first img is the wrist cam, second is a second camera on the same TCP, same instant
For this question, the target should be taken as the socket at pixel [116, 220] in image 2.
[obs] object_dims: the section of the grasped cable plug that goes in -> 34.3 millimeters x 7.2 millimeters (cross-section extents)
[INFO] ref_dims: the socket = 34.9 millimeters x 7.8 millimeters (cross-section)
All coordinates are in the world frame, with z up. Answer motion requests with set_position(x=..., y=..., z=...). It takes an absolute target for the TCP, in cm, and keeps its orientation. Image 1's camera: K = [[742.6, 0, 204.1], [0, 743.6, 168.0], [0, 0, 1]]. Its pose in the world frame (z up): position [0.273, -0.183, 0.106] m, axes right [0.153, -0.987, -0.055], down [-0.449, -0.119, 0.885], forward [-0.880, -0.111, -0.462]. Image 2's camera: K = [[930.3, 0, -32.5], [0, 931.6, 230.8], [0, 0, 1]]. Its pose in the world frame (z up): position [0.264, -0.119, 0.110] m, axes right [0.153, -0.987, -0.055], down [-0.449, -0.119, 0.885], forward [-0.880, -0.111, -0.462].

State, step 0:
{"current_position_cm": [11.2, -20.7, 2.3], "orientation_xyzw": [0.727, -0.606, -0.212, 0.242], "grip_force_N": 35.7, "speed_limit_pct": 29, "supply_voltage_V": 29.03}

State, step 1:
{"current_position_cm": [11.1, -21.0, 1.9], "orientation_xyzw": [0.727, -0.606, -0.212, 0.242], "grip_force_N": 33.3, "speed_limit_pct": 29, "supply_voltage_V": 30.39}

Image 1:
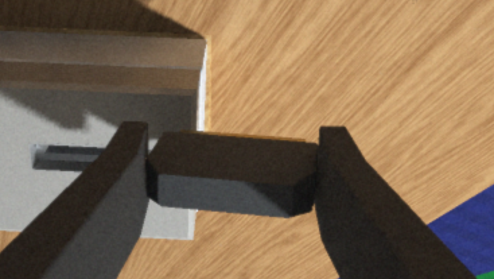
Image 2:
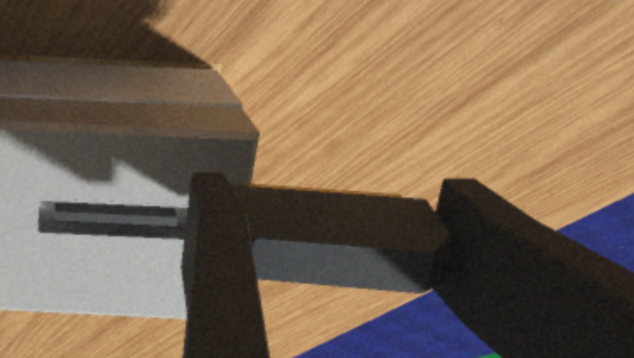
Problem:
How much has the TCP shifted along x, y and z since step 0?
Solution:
[-0.1, -0.3, -0.4]

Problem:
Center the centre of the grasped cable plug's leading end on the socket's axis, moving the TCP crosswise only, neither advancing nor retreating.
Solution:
set_position(x=9.8, y=-17.0, z=2.4)

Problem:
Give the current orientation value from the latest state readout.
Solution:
[0.727, -0.606, -0.212, 0.242]
